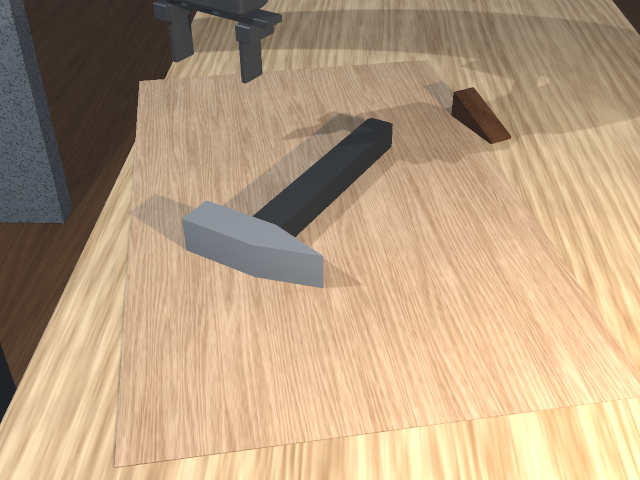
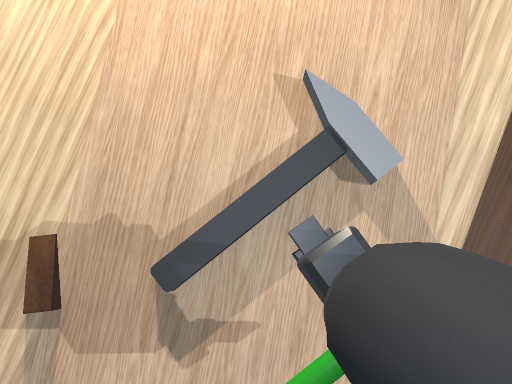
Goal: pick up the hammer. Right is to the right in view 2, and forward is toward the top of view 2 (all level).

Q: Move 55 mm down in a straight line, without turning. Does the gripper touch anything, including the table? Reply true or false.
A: false
